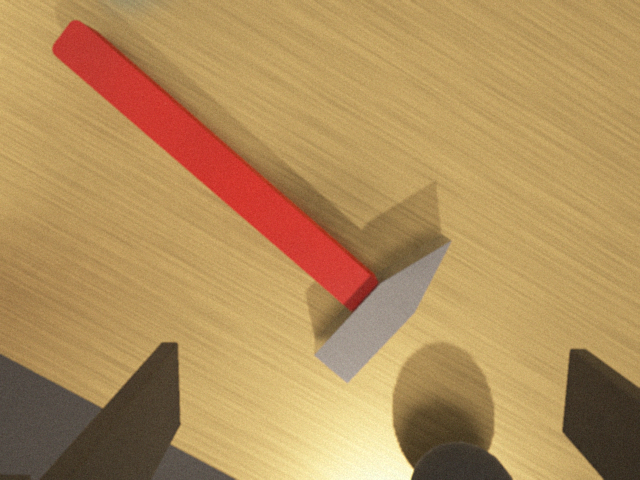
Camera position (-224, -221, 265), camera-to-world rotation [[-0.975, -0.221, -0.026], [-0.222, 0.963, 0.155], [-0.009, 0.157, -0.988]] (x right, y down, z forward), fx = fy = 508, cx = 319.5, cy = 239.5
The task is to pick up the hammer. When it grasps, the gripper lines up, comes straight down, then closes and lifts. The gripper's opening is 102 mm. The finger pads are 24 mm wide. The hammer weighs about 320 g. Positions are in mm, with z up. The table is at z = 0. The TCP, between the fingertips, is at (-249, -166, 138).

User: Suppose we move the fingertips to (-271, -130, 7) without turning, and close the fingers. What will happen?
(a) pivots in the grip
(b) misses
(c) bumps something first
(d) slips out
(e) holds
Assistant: e
